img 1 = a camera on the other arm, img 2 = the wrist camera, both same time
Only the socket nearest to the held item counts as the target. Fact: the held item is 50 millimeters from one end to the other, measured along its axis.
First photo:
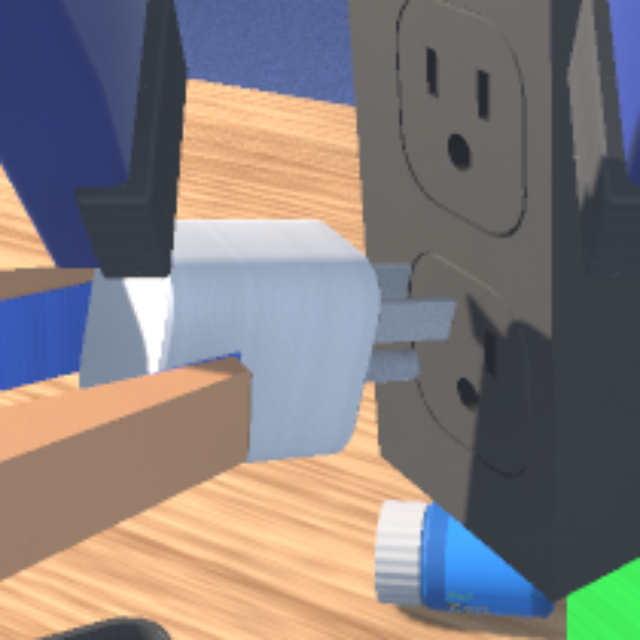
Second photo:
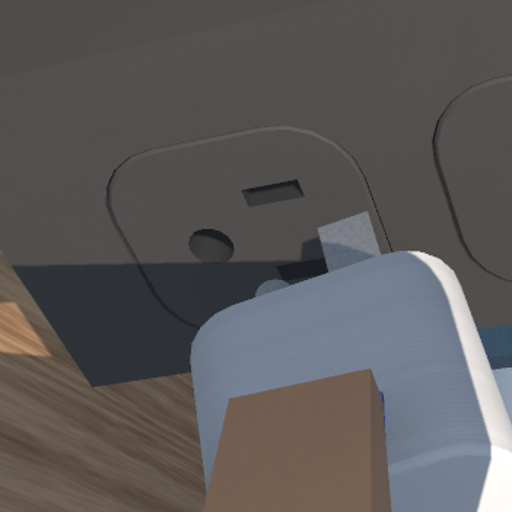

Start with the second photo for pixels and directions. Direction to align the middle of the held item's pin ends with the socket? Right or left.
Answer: Left

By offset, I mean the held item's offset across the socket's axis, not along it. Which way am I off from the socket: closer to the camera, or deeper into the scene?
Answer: Closer to the camera.

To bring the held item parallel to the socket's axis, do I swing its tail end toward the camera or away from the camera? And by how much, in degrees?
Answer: Away, 11°
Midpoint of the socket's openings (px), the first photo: [467, 364]
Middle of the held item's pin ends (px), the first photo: [421, 330]
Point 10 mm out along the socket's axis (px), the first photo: [416, 385]
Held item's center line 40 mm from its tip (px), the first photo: [185, 342]
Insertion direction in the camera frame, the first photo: [0.84, -0.28, 0.47]
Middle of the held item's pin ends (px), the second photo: [318, 277]
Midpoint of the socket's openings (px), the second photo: [253, 239]
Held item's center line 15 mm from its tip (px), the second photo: [337, 352]
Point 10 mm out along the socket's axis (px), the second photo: [241, 292]
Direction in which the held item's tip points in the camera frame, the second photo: [-0.16, -0.72, 0.67]
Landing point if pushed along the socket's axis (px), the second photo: [327, 230]
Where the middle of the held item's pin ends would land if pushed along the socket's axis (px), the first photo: [467, 312]

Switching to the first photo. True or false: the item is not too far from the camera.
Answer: True
